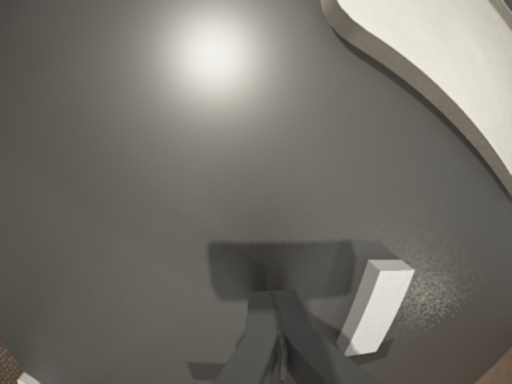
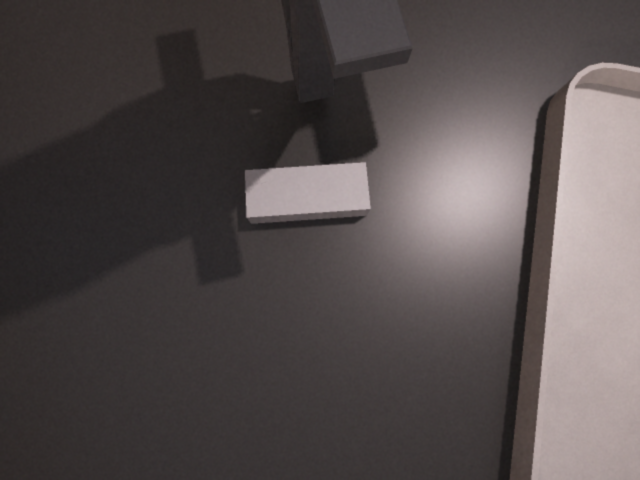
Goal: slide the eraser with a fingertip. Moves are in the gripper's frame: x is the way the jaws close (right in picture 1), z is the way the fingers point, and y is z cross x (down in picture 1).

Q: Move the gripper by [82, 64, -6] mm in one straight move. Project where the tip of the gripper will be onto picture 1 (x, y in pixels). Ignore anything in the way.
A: [388, 361]

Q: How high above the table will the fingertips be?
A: 14 mm

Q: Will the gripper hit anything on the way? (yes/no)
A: yes
